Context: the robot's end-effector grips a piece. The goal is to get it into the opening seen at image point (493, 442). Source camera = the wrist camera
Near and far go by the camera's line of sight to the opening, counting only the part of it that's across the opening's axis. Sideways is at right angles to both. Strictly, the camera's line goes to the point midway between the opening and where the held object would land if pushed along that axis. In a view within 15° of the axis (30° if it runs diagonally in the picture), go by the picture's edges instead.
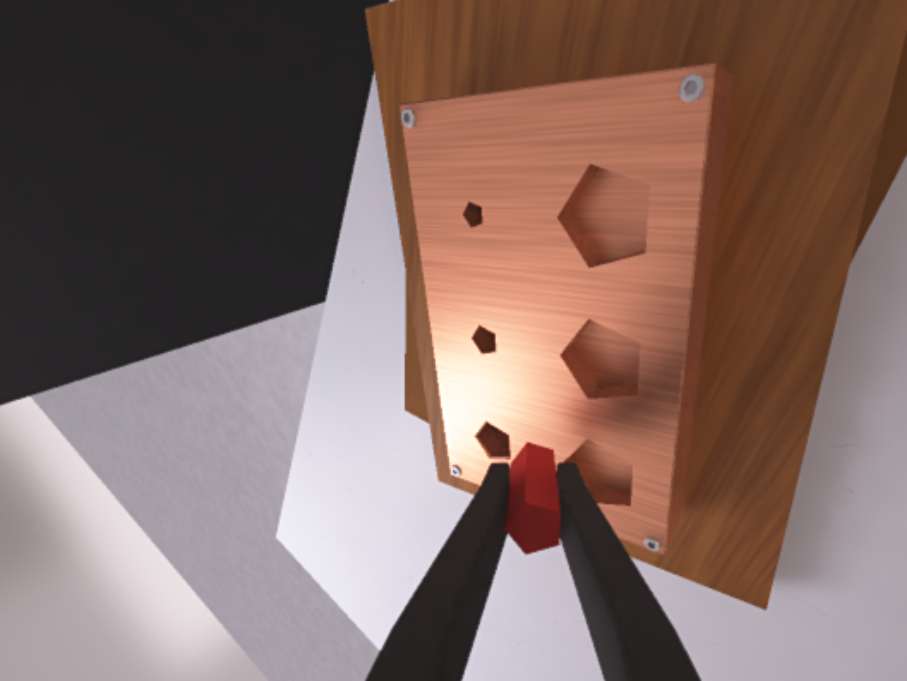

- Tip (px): (534, 462)
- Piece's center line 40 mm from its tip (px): (534, 517)
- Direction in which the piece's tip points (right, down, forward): [0.00, -0.22, 0.98]
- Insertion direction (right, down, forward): [0.50, -0.37, 0.78]
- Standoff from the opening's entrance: 16.9 mm
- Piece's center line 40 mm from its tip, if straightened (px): (476, 526)
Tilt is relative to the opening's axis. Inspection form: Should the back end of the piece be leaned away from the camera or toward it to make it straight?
The back end should be leaned 29° away from the camera.
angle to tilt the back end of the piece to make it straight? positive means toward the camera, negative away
-29°
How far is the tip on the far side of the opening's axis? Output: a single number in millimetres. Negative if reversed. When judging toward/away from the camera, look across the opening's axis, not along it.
-29.1
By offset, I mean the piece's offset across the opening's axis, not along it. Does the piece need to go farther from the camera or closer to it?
Farther from the camera, by 29.1 mm.
